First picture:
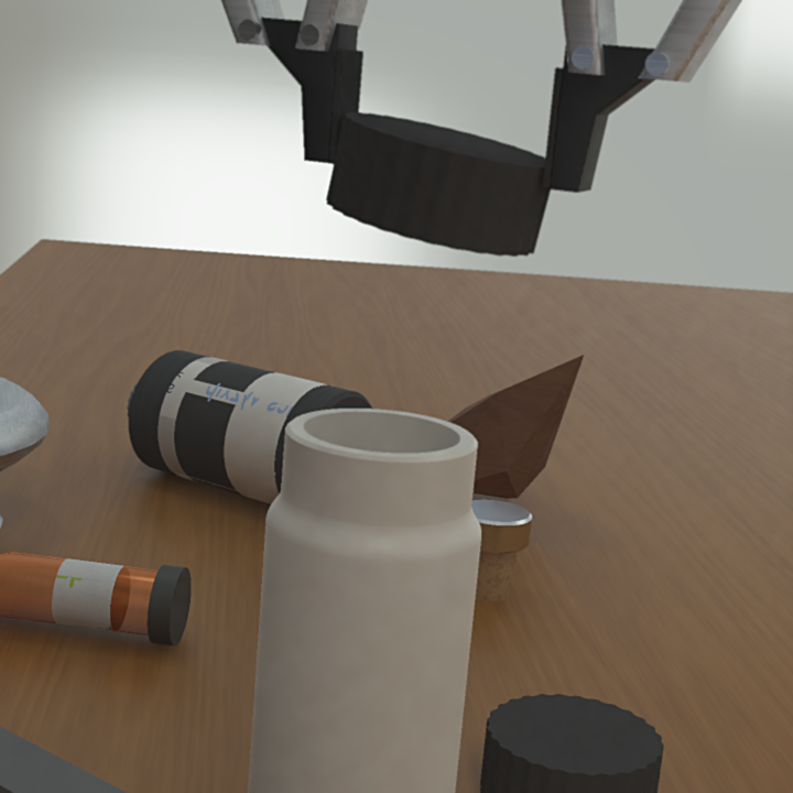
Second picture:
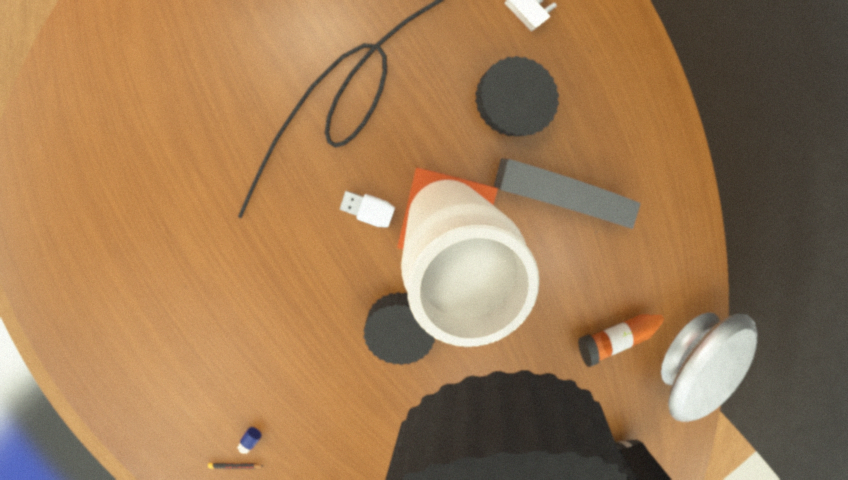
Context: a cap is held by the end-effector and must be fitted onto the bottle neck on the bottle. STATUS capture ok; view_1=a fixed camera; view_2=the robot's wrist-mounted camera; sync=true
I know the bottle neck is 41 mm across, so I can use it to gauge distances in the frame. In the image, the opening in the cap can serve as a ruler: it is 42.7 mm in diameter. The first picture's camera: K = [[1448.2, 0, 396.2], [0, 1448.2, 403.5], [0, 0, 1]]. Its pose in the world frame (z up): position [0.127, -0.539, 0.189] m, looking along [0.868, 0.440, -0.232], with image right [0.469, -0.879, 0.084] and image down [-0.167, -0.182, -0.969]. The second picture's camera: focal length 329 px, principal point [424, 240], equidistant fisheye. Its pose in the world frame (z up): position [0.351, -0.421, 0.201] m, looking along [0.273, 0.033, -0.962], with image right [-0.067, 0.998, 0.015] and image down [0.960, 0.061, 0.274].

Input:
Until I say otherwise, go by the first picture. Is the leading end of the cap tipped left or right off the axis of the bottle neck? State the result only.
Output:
Left

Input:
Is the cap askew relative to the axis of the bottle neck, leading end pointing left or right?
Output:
Left

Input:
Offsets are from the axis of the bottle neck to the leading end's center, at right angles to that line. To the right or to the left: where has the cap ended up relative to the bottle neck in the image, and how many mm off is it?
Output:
To the right, 6.5 mm

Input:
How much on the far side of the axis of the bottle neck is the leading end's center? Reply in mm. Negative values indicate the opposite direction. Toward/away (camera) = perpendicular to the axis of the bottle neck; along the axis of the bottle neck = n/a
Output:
+18.8

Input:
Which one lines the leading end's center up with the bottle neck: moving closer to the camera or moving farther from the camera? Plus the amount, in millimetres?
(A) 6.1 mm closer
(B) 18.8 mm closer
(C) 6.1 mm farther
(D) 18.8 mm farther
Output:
B

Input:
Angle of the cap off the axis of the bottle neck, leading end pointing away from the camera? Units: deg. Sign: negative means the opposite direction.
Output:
+3

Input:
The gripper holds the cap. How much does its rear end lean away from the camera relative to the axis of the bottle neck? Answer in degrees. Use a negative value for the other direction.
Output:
-3
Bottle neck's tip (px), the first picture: [382, 431]
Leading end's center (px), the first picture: [430, 224]
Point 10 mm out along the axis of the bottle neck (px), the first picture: [385, 385]
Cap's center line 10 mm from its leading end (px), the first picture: [441, 180]
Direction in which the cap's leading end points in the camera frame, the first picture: [-0.23, 0.93, 0.28]
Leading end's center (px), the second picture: [502, 447]
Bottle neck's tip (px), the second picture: [475, 291]
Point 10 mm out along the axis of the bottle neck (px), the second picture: [481, 307]
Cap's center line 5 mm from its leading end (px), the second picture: [503, 464]
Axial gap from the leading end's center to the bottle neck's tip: 42.5 mm
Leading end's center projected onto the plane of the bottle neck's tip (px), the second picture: [475, 346]
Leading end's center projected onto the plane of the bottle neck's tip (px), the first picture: [413, 413]
